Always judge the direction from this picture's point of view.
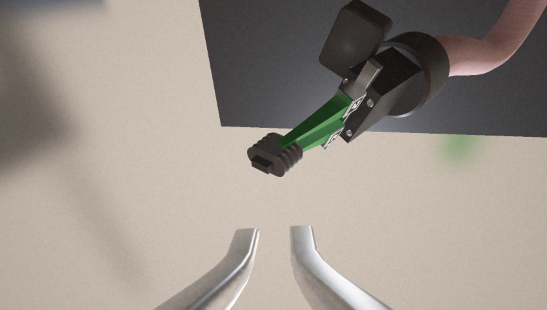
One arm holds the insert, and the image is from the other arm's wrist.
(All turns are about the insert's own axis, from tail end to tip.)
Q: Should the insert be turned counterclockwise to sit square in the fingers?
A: No
